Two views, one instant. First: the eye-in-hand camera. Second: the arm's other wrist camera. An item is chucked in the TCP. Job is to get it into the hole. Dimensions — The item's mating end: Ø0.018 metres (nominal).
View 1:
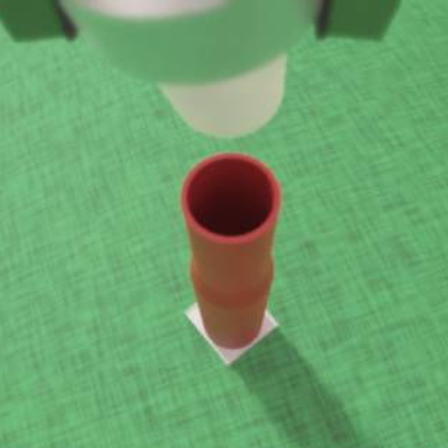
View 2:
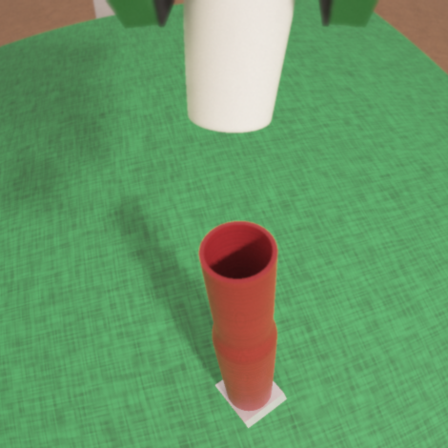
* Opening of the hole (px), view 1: (230, 196)
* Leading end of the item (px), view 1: (227, 88)
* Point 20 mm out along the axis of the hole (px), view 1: (229, 149)
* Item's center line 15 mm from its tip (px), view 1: (213, 35)
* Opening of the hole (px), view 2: (238, 250)
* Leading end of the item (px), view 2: (229, 114)
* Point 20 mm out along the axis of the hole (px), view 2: (234, 195)
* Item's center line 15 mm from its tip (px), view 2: (235, 37)
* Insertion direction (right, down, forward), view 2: [0.00, 0.60, 0.80]
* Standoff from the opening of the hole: 40 mm
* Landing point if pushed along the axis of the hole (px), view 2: (238, 247)
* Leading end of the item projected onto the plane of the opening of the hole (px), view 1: (230, 200)
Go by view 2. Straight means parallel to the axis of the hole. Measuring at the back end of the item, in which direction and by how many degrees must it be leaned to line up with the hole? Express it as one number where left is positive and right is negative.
+7°
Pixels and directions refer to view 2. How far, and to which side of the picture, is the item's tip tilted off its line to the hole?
7° to the left
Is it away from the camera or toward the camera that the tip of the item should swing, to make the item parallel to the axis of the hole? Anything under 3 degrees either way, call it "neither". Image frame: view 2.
Away
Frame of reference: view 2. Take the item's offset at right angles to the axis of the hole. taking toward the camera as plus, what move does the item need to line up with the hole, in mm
+1 mm
